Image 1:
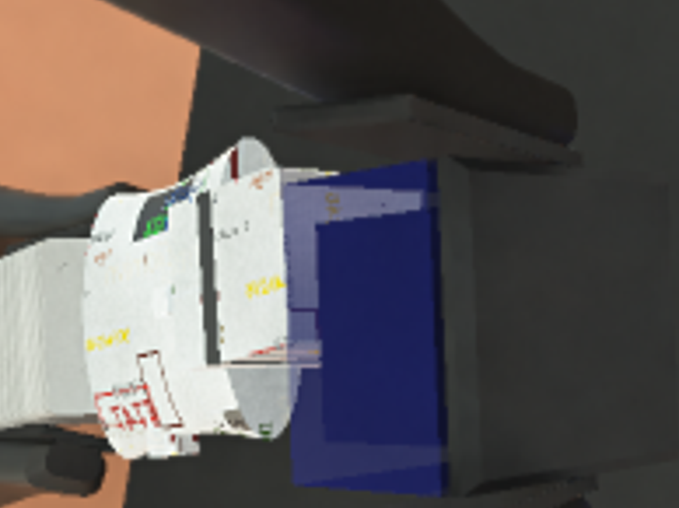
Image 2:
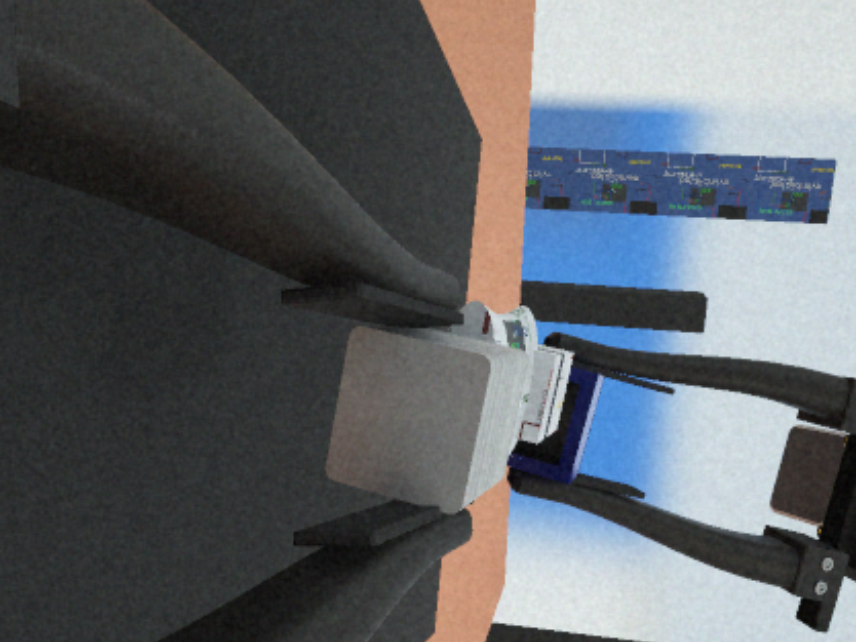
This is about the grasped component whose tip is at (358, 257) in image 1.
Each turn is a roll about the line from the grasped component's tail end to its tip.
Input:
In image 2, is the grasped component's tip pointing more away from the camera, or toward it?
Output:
away
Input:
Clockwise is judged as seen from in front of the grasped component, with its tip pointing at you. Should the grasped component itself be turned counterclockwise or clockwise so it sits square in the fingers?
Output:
clockwise
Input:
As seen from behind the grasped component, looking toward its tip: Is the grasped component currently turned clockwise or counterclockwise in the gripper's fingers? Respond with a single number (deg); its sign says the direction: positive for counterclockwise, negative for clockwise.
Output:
-17
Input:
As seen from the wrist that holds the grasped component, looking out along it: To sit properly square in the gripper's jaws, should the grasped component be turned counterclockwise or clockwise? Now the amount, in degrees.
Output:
17° counterclockwise
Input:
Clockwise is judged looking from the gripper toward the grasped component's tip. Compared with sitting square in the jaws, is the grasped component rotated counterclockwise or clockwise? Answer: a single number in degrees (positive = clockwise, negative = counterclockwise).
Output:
17
